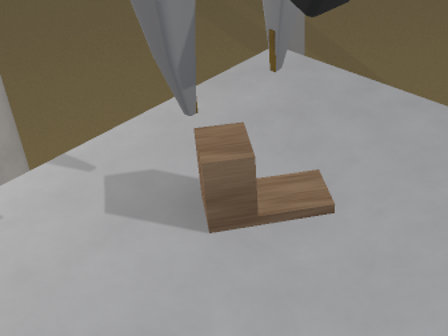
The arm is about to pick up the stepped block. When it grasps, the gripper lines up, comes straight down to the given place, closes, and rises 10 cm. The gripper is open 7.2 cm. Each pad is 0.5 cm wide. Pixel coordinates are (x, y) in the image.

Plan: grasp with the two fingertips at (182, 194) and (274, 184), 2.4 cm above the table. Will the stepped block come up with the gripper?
Yes.
